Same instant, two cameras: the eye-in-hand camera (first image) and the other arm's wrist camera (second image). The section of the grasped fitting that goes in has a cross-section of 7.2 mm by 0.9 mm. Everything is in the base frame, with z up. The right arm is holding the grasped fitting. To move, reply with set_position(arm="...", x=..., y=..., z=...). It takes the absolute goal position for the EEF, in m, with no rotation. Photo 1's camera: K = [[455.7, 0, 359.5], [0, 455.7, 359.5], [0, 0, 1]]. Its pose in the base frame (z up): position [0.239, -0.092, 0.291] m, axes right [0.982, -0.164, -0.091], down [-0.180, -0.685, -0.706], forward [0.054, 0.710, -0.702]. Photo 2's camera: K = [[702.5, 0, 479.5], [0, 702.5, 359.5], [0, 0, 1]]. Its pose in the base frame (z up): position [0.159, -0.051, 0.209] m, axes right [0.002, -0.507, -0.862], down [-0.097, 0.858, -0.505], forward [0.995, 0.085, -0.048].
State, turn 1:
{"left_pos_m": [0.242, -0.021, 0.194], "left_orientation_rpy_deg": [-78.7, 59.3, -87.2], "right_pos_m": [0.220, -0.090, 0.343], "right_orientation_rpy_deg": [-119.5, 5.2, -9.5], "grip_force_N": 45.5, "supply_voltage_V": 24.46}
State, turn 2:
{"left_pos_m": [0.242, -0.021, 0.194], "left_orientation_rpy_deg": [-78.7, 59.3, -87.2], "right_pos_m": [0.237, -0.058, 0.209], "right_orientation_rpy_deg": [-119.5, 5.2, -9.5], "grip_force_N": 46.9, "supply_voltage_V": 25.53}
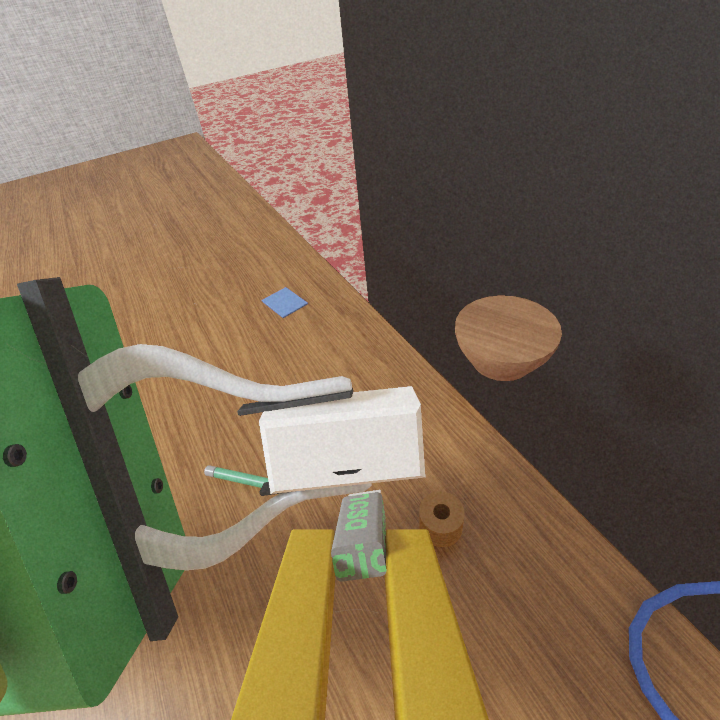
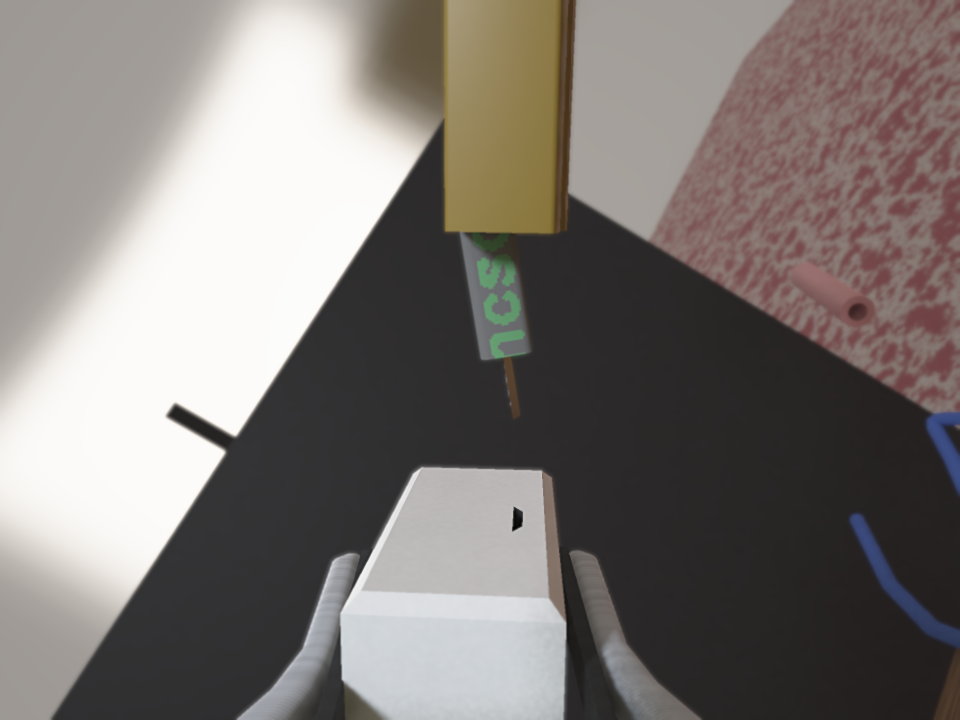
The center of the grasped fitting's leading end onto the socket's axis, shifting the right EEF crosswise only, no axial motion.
set_position(arm="right", x=0.233, y=-0.058, z=0.209)
